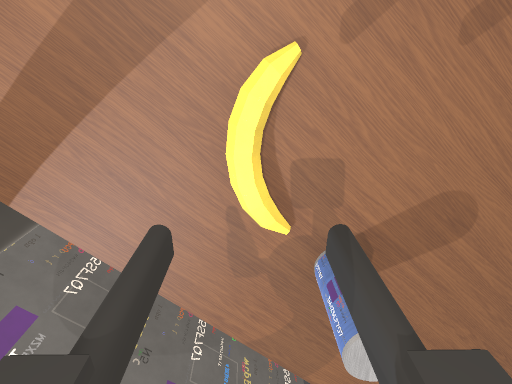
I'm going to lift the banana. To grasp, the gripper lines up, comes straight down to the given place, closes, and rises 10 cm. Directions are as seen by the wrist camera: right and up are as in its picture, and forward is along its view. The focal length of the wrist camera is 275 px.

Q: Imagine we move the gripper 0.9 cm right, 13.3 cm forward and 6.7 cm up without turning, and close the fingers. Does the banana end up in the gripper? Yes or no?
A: Yes
